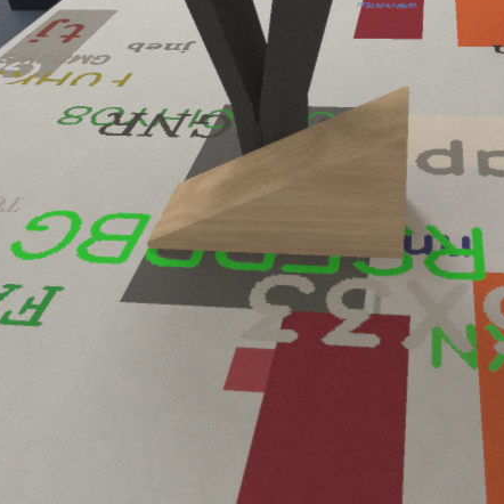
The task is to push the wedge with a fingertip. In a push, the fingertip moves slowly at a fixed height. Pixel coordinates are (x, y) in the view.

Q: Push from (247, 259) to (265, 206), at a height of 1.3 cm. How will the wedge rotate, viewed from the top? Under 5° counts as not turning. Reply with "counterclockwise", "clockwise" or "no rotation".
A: clockwise
